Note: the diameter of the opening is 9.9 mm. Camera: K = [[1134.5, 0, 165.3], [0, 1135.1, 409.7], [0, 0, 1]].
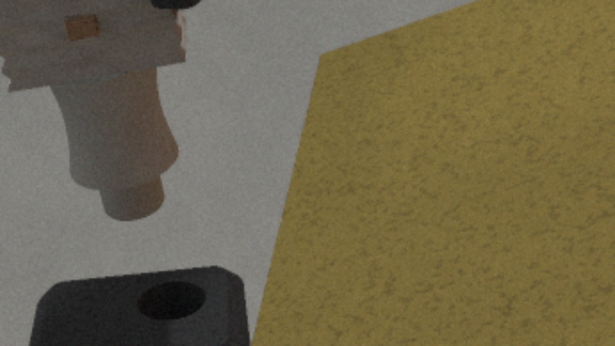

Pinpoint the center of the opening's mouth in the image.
(171, 299)
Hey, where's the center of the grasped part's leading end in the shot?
(134, 204)
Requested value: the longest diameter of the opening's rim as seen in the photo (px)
68 px
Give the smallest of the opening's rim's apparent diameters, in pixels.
38 px
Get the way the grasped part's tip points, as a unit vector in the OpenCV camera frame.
[0.19, 0.73, 0.66]
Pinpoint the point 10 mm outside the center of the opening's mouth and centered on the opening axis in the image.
(162, 240)
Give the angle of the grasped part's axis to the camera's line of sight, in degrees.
59°
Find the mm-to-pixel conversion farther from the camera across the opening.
3.8
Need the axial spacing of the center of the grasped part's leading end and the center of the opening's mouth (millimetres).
14.4 mm
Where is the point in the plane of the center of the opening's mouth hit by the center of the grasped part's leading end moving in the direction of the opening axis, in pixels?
(149, 290)
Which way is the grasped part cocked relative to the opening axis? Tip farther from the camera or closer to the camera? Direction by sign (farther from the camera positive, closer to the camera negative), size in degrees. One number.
2
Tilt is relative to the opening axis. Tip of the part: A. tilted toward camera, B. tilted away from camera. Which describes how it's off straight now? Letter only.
B
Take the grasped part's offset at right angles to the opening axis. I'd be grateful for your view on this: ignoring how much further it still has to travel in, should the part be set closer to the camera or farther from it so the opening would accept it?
closer
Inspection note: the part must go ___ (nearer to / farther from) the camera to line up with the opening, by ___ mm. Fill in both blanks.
Nearer to, 3.5 mm
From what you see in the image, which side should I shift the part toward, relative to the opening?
The right
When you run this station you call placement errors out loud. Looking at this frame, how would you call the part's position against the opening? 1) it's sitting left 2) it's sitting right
1
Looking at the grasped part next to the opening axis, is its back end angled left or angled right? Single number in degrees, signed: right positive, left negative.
-3
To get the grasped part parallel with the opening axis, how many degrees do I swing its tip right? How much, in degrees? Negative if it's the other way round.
-3
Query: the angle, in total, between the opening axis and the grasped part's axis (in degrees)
4°
